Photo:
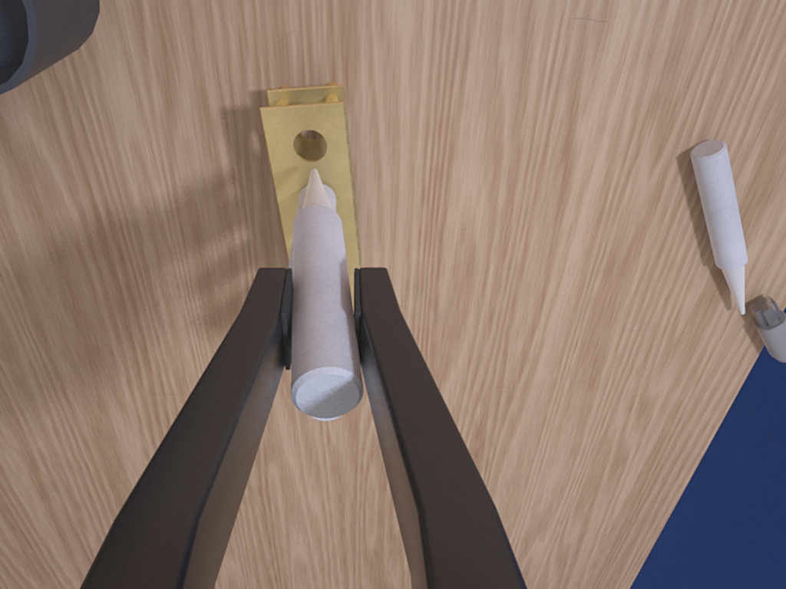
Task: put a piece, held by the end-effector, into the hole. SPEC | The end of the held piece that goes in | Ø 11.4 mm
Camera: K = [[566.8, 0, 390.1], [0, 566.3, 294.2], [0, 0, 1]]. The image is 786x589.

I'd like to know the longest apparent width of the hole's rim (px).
34 px

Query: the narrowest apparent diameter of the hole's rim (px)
32 px

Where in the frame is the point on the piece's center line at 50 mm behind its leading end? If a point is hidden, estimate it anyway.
(318, 241)

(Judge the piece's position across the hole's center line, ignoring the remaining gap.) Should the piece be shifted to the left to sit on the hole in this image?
Yes

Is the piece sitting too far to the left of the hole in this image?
No

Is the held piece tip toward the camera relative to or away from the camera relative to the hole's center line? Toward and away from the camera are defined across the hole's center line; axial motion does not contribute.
Away

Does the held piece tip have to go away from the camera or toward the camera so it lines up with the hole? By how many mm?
Toward, 3.3 mm

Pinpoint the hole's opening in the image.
(310, 146)

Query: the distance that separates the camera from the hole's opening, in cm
22.6 cm

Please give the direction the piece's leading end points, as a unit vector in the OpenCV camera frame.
[-0.13, -0.58, 0.80]

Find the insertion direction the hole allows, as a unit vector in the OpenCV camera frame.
[-0.06, -0.58, 0.81]

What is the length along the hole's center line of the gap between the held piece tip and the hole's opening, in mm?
15.1 mm

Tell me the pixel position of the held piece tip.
(314, 171)

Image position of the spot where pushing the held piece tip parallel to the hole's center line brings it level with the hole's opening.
(316, 155)

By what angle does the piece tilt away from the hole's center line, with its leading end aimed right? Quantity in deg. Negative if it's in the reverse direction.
-4

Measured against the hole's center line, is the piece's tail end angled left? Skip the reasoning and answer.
No

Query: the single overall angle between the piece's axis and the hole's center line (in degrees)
4°

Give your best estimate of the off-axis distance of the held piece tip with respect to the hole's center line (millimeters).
4.3 mm
